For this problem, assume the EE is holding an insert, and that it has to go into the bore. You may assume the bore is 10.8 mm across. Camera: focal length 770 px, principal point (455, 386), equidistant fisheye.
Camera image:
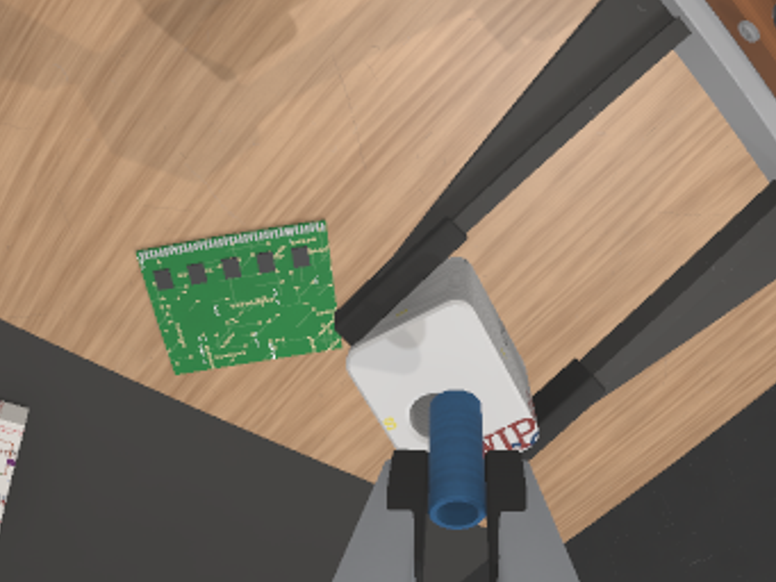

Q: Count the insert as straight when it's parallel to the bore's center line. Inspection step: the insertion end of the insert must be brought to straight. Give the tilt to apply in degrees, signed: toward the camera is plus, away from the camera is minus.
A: -21.1°
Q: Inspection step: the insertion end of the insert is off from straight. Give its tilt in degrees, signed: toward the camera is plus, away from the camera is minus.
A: 21.1°
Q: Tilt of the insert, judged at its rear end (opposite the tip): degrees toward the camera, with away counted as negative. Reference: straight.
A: -21.1°
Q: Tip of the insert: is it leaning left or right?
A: Left.
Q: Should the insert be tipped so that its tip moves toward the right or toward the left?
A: Its tip should move toward the right.
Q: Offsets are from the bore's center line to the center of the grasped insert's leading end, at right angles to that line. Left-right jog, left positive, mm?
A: 4 mm
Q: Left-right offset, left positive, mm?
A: -4 mm
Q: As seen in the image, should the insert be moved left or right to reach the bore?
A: Left
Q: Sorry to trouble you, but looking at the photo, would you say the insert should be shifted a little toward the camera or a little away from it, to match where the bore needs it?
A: away
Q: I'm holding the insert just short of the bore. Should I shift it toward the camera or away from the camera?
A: I should shift it away from the camera.
